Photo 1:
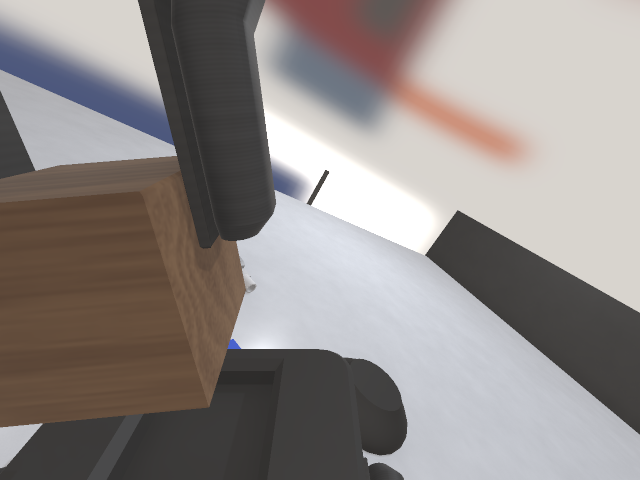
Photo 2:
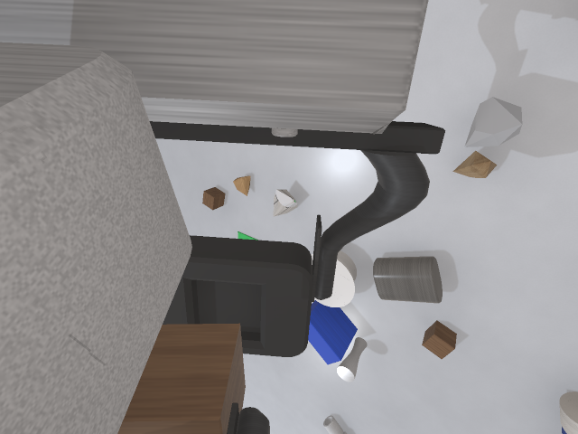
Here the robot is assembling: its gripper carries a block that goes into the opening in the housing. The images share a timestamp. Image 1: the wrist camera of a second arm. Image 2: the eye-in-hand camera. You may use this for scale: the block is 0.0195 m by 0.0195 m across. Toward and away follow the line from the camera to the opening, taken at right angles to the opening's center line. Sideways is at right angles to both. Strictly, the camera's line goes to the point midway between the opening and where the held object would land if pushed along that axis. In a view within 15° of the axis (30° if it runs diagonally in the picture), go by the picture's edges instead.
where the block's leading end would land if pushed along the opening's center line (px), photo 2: (226, 299)
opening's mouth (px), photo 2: (225, 315)
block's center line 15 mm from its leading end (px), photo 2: (177, 425)
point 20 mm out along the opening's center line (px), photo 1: (177, 320)

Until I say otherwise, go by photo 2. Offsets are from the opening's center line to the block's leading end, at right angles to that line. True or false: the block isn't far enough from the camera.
True
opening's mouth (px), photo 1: (200, 416)
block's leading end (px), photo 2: (201, 356)
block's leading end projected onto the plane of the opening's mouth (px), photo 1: (184, 453)
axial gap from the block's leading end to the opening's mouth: 21.4 mm

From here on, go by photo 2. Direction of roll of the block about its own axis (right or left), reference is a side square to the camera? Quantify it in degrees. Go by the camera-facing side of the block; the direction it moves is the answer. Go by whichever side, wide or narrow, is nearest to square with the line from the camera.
left, 21°
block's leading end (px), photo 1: (151, 343)
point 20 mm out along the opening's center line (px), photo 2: (203, 370)

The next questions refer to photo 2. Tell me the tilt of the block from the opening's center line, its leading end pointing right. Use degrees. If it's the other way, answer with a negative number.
-4

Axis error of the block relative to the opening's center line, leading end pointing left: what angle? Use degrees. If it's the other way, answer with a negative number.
4

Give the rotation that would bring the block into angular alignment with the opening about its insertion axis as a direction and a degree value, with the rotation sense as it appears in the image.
clockwise 3 deg
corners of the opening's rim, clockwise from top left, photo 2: (189, 282), (260, 288), (259, 345), (193, 339)
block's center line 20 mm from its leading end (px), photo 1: (88, 176)

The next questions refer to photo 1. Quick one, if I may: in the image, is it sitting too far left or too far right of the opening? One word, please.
left

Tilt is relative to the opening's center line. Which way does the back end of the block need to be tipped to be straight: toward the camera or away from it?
The back end needs to be tipped toward the camera.

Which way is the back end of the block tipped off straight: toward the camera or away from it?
The back end is tipped away from the camera.
